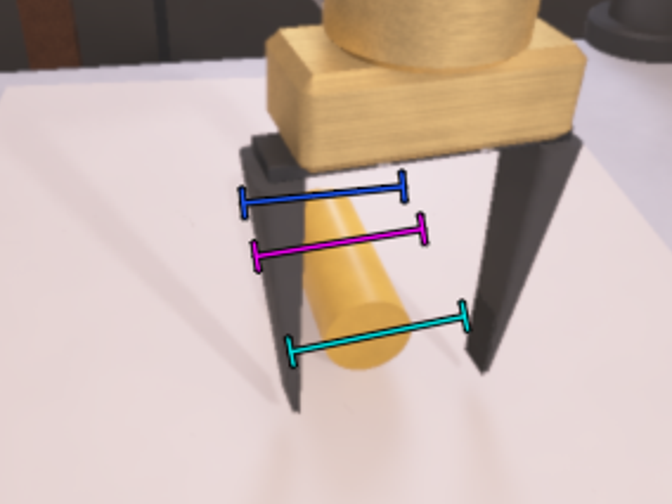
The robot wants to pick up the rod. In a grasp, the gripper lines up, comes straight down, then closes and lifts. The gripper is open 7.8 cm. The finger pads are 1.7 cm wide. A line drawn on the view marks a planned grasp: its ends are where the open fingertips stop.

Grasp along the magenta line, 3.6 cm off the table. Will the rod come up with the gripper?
No.
